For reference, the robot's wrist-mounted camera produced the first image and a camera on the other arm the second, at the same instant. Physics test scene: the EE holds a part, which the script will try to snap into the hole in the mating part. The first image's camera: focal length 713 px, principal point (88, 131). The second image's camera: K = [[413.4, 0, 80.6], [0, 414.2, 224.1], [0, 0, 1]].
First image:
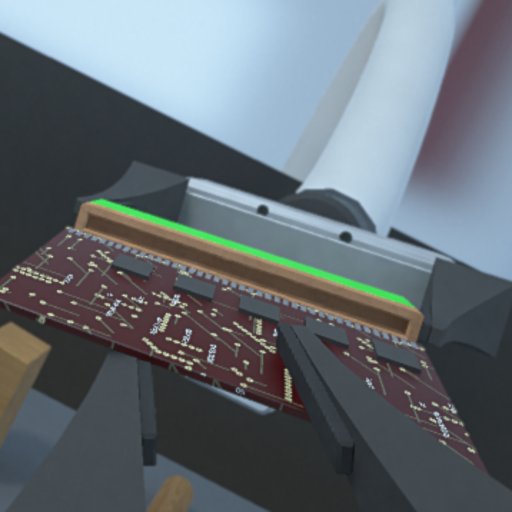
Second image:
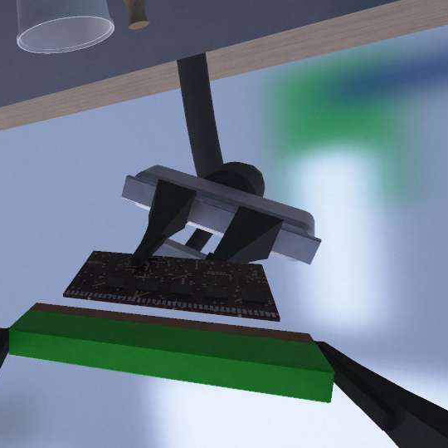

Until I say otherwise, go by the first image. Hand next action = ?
Swing the part's back end 8° toward the top of the picture, pivoting on its leading end. Then slide it straight in.

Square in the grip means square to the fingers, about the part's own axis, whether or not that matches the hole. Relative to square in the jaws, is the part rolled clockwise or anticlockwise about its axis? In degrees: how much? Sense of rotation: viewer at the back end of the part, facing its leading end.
Clockwise, 14°
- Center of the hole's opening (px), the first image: (238, 272)
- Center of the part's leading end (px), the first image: (234, 285)
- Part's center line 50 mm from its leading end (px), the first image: (216, 376)
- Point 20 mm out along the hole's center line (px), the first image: (236, 284)
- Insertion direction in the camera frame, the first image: [0.23, 0.05, 0.97]
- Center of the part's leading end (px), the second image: (164, 307)
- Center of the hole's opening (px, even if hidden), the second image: (160, 329)
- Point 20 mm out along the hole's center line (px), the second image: (164, 309)
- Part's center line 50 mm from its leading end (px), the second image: (172, 260)
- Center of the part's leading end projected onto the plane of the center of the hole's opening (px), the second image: (159, 329)
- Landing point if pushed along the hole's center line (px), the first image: (236, 271)
